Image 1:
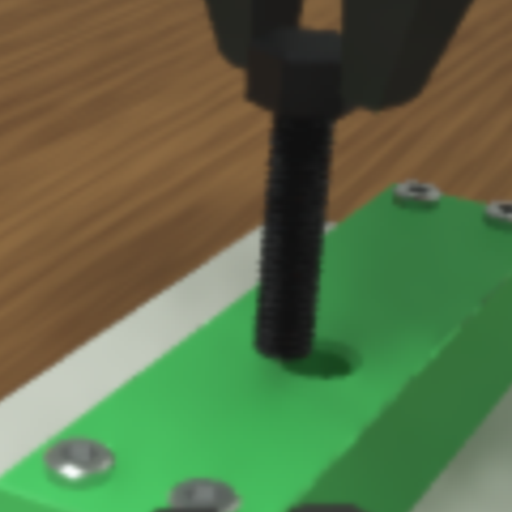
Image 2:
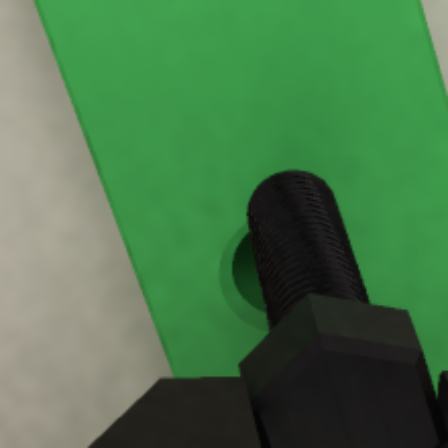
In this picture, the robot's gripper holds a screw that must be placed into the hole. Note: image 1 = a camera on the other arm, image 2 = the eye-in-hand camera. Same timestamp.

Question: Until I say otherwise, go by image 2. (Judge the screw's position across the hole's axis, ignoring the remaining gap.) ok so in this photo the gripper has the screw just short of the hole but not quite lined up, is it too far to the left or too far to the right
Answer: too far to the right
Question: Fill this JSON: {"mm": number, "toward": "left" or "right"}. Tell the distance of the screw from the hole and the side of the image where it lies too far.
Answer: {"mm": 1.3, "toward": "right"}
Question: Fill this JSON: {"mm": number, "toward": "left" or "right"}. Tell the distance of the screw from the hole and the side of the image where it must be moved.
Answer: {"mm": 1.3, "toward": "left"}
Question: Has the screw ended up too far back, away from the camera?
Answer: No
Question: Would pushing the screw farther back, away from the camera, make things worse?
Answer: No
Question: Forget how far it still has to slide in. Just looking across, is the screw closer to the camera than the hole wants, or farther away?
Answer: closer
